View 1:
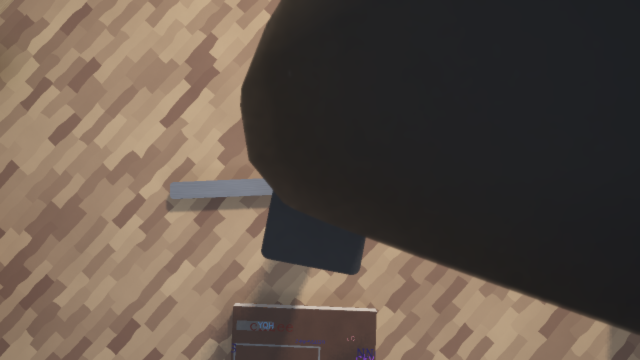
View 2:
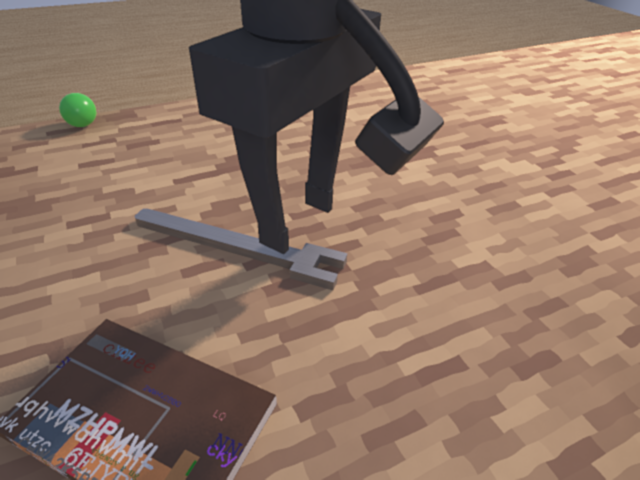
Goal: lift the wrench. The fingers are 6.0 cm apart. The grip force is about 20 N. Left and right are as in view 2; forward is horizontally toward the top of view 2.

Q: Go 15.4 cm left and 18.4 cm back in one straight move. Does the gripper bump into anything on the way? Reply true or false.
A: false
